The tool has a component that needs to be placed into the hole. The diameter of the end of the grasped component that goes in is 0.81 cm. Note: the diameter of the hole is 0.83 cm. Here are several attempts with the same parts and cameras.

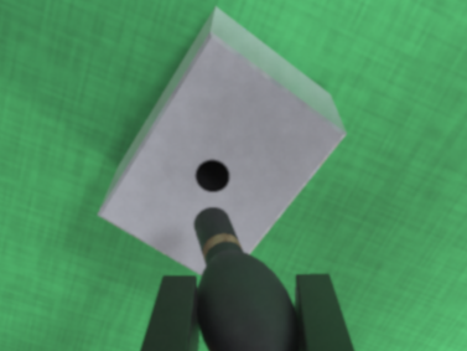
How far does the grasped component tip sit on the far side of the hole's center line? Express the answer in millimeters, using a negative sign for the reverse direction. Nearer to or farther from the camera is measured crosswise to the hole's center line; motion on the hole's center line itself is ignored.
3.7

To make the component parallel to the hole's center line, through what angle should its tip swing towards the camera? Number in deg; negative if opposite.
-1

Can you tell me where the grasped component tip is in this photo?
(211, 222)

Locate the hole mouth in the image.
(212, 176)

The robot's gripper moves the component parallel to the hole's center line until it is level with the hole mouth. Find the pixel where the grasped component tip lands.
(214, 190)

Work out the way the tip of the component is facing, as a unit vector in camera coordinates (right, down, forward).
[-0.22, -0.60, 0.77]

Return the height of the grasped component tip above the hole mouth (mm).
17.0 mm

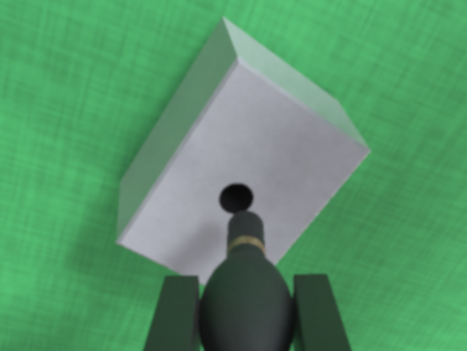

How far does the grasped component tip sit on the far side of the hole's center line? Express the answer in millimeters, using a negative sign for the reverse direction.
1.3

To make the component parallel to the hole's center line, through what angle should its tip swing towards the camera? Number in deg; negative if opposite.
5

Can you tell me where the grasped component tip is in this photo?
(245, 226)

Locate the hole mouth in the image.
(236, 198)

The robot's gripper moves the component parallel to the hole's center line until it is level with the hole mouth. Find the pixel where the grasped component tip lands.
(239, 203)

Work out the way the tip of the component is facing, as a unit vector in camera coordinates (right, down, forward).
[-0.01, -0.58, 0.81]

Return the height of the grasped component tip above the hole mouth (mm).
10.6 mm

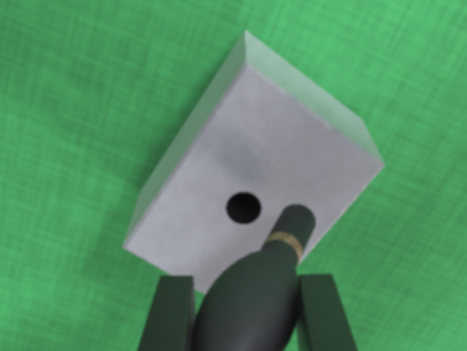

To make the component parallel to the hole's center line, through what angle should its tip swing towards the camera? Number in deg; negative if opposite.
-3

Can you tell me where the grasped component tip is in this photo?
(298, 219)

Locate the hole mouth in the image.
(243, 208)

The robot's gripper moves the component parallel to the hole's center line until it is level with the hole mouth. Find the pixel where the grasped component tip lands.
(295, 204)

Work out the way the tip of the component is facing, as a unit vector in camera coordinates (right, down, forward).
[0.32, -0.61, 0.72]

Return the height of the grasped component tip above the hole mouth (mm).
7.8 mm

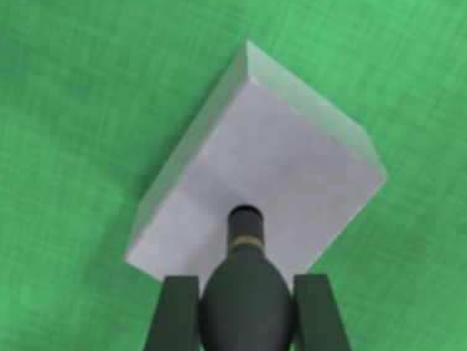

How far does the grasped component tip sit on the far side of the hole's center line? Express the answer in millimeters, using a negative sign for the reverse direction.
0.0

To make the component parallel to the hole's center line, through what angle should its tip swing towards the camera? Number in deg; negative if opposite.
0

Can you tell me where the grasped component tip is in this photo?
(245, 226)

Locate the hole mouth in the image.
(245, 220)

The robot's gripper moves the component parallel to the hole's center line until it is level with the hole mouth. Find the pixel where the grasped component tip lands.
(245, 220)

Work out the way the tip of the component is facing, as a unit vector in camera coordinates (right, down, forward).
[-0.01, -0.58, 0.81]

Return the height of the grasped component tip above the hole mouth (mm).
2.7 mm

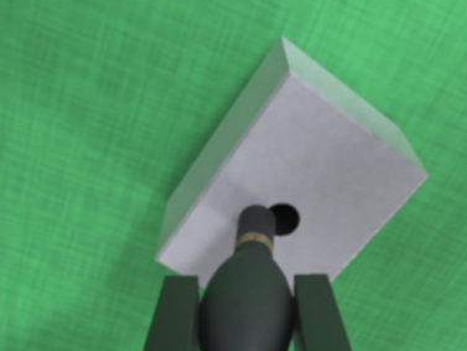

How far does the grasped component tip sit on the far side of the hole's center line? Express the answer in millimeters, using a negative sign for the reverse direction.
-0.7

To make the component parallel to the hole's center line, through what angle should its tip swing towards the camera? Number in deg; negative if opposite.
-2

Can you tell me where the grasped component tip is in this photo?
(256, 220)

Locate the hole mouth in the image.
(281, 219)

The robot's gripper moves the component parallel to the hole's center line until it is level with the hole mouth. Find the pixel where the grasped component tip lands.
(256, 219)

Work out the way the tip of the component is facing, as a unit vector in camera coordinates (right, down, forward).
[0.06, -0.62, 0.78]

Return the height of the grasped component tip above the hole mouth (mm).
0.5 mm

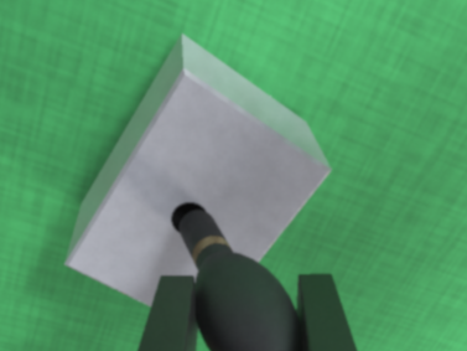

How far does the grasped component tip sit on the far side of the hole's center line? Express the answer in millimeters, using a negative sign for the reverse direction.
0.6

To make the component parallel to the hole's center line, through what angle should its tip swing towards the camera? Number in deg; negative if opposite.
-1

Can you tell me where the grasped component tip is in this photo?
(196, 226)

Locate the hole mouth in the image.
(189, 219)

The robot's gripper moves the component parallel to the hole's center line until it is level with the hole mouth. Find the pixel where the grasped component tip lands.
(196, 221)

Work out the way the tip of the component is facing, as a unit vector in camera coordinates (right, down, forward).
[-0.31, -0.57, 0.76]

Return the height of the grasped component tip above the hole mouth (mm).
2.2 mm

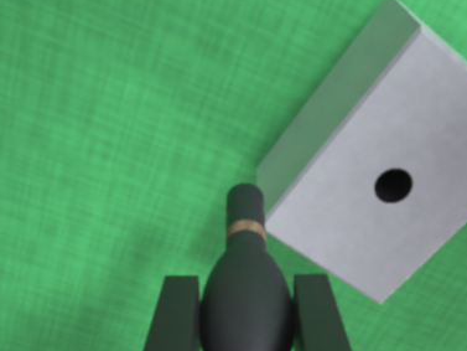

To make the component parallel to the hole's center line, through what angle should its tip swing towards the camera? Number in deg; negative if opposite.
-12

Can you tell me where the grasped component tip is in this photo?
(245, 197)

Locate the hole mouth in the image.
(393, 186)

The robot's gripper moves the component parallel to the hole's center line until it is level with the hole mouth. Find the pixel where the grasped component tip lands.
(245, 192)

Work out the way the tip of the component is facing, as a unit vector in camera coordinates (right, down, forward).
[-0.01, -0.76, 0.65]

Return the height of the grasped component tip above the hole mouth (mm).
2.3 mm

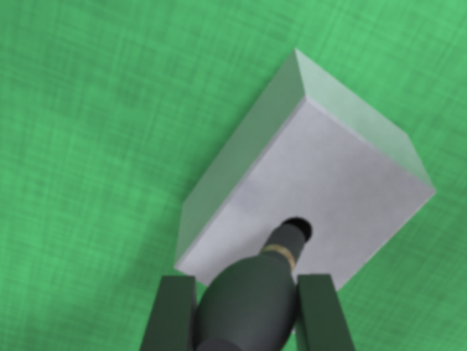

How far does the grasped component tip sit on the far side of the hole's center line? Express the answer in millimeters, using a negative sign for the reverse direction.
-1.9

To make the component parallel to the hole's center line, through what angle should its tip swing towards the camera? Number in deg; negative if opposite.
12

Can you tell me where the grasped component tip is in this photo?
(287, 240)

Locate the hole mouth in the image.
(295, 232)

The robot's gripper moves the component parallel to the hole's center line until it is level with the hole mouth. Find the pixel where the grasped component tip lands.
(285, 226)

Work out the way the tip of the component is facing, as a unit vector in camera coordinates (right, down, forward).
[0.26, -0.48, 0.84]

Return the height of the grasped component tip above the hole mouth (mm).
6.2 mm
